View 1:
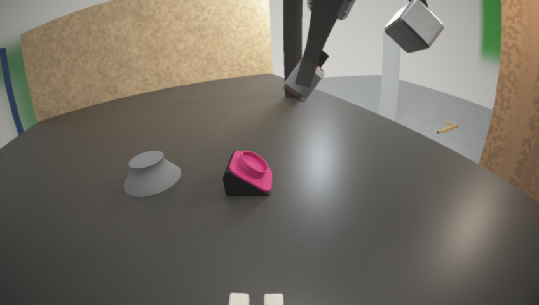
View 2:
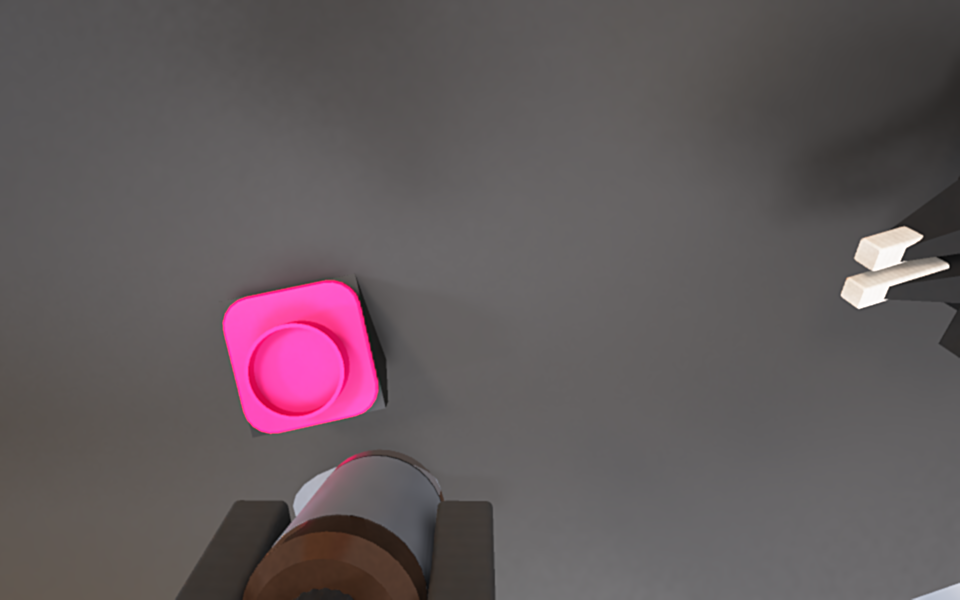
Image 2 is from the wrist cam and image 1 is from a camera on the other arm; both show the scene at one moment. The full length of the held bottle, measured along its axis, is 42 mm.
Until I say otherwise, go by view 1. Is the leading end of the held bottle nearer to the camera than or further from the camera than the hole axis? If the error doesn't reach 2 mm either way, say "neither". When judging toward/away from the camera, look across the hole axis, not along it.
nearer
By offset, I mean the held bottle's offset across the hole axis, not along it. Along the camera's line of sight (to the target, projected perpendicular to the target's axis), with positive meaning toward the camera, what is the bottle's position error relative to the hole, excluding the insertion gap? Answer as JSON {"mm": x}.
{"mm": 40}
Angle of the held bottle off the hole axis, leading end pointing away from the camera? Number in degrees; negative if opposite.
-6
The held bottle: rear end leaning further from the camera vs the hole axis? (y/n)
yes
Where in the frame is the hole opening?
[255, 161]
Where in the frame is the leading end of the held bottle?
[292, 95]
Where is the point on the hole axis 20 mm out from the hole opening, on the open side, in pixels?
[265, 146]
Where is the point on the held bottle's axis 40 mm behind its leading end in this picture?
[322, 54]
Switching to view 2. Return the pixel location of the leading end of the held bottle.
[384, 506]
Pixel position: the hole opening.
[294, 372]
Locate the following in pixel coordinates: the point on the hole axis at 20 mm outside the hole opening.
[273, 386]
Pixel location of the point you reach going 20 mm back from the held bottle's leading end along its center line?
[350, 579]
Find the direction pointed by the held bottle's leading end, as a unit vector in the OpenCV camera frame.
[0.03, -0.06, 1.00]
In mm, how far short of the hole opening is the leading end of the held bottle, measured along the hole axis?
84 mm
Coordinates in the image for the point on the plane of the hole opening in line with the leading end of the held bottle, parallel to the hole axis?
[414, 389]
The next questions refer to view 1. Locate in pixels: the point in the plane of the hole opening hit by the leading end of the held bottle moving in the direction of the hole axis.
[237, 172]
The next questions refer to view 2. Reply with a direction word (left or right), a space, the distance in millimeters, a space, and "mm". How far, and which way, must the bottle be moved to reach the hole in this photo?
left 40 mm
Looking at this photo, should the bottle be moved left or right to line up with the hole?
It should be moved left.
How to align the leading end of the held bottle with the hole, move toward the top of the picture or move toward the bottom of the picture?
up
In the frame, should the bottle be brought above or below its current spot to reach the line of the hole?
Above
